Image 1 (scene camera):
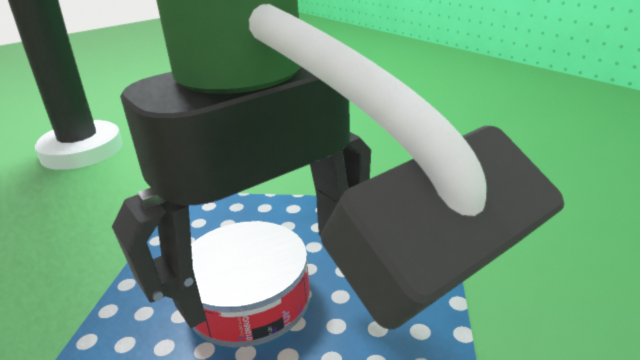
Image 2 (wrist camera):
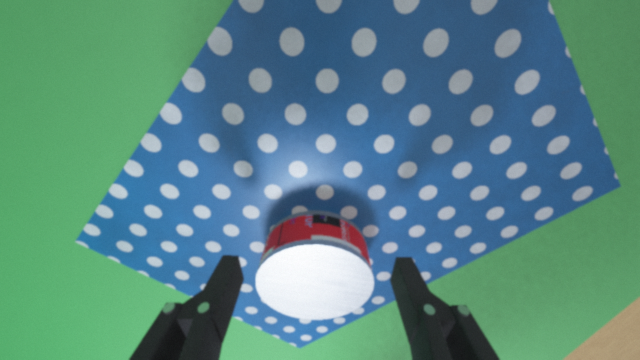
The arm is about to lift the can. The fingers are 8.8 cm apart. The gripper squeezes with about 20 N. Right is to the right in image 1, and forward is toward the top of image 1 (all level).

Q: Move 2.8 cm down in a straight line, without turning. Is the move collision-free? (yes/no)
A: yes
